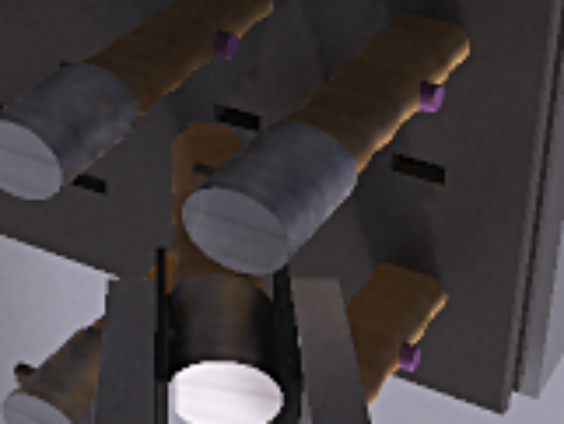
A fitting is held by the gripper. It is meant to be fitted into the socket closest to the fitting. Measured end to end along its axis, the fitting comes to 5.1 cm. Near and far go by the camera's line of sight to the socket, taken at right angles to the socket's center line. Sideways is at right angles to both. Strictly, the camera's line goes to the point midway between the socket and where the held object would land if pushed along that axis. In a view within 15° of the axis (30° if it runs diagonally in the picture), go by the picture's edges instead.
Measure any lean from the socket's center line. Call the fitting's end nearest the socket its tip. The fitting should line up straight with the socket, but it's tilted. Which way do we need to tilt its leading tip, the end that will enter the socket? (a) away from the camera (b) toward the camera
b
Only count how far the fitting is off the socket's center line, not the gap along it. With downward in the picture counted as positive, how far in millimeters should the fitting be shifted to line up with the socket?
+1 mm
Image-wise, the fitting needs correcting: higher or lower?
Lower
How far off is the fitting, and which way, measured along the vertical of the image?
1 mm toward the top
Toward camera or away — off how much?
1 mm away from the camera.
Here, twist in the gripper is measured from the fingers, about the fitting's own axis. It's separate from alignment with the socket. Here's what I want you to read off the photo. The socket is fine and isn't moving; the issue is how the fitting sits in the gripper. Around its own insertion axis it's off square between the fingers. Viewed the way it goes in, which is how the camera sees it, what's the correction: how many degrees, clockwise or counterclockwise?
13 degrees counterclockwise
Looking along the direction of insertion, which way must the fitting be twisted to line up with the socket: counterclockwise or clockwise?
counterclockwise
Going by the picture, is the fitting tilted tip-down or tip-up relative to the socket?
tip-up
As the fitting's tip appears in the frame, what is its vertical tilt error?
Tip tilted up
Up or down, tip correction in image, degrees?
Down 24°
